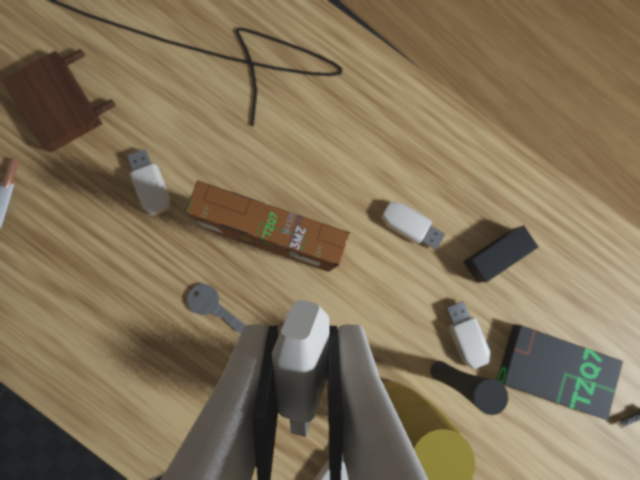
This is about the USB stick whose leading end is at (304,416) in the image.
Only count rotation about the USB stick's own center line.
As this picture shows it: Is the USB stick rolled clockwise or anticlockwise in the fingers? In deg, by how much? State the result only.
16° clockwise

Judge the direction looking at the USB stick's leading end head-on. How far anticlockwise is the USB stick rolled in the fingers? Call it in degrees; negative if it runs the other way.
+16

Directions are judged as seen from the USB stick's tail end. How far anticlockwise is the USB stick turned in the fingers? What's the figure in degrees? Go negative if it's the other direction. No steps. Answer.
-16
